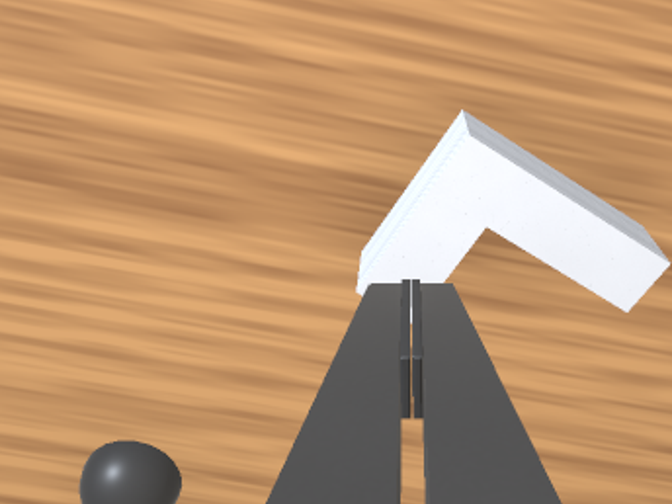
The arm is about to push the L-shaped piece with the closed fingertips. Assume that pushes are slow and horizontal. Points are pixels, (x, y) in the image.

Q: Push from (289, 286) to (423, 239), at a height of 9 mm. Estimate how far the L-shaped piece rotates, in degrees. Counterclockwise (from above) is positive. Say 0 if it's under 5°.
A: 0

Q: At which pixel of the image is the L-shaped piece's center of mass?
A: (499, 220)

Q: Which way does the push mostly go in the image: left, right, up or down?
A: right
